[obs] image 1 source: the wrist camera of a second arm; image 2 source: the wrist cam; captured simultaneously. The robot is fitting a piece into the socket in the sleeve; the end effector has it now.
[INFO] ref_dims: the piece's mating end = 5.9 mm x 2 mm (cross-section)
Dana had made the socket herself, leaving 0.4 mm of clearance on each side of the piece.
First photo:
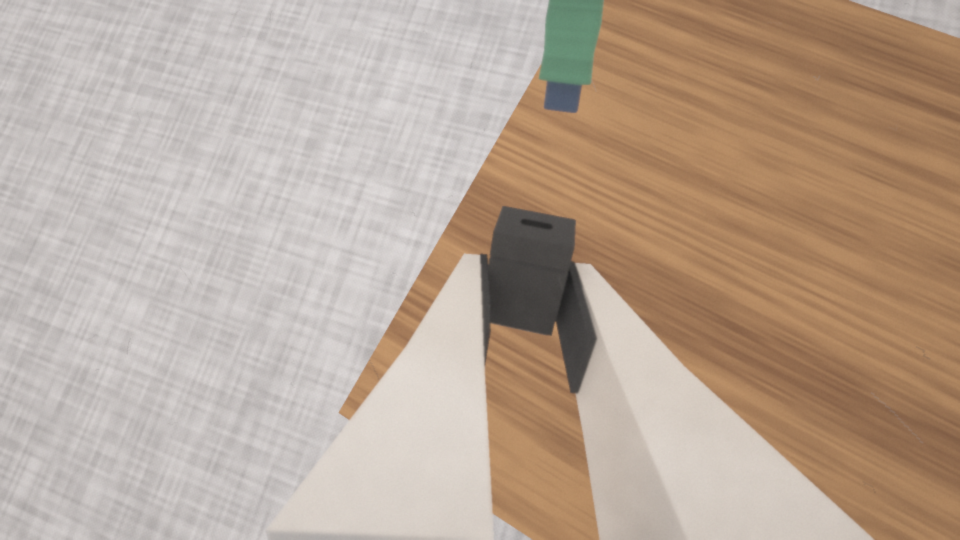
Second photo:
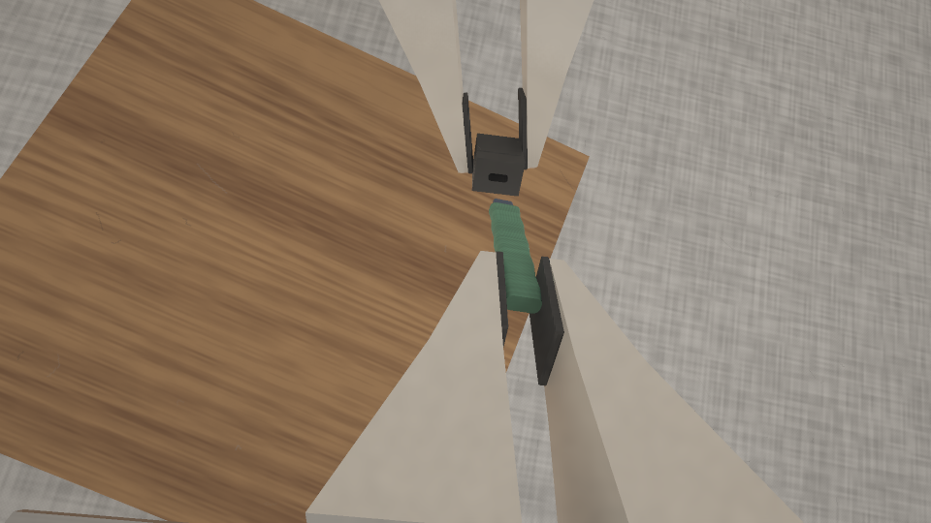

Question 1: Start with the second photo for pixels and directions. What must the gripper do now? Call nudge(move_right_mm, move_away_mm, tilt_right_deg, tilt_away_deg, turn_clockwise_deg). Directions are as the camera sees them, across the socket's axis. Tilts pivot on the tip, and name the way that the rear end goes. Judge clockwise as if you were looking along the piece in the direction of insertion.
nudge(-0.7, 3.5, -3, -1, -6)
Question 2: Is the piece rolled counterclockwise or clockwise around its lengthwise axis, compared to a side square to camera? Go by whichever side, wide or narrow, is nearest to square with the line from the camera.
clockwise
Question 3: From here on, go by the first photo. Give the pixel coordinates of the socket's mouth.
(536, 224)
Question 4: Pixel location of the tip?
(560, 110)
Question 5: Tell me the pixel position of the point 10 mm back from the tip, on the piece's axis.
(569, 46)
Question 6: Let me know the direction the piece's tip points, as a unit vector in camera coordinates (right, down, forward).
[-0.06, 0.84, 0.53]
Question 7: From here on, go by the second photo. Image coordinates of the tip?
(502, 202)
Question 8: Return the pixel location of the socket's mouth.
(498, 177)
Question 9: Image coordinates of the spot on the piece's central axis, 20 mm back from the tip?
(510, 240)
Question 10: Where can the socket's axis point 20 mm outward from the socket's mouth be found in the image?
(500, 206)
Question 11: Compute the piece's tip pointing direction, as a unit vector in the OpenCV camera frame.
[-0.03, -0.59, 0.81]
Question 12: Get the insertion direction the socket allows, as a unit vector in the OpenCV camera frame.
[0.02, -0.58, 0.81]
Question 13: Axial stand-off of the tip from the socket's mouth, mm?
24.0 mm
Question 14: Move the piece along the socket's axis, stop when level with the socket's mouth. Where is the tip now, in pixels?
(499, 168)
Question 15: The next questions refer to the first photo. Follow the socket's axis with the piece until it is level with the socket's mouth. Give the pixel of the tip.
(535, 232)
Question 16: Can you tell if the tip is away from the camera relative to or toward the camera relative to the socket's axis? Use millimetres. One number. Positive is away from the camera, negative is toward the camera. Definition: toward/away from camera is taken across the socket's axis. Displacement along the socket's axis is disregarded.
-3.6
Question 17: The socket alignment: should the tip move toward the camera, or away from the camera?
away
